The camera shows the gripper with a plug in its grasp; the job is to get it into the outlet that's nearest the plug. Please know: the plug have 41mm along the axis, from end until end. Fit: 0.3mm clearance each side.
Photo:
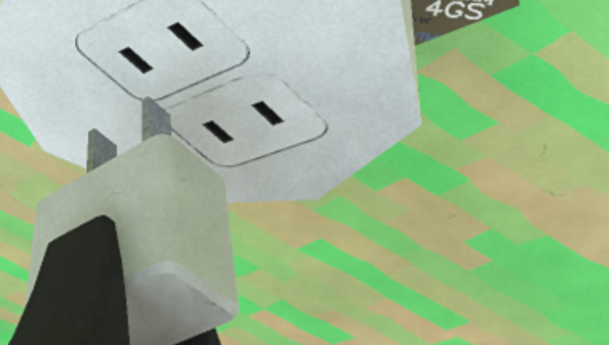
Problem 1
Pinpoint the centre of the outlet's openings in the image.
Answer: (160, 48)
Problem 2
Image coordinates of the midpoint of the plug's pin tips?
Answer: (129, 121)
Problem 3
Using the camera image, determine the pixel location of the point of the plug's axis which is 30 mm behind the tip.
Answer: (128, 264)
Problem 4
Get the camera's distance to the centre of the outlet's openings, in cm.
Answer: 15.6 cm
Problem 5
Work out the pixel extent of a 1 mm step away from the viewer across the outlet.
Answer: 3.5
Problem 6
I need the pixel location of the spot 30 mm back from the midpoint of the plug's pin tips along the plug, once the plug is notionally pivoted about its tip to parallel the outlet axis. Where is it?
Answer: (95, 272)
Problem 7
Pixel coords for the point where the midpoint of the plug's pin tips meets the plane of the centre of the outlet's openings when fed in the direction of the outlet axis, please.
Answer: (144, 53)
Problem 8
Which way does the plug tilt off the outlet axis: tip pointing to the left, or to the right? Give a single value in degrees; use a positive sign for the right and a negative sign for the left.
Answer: -9.0
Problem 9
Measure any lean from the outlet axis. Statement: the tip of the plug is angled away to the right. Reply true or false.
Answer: false
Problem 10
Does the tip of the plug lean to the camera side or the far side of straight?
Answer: It leans to the far side, by 7.5°.
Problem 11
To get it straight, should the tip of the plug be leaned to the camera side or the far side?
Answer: Lean it 7.5° to the camera side.
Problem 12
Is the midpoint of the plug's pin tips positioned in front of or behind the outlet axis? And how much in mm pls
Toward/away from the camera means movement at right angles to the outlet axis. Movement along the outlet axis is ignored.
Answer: behind, 2.2 mm
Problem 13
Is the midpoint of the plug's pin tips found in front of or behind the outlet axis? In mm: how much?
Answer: behind, 2.2 mm
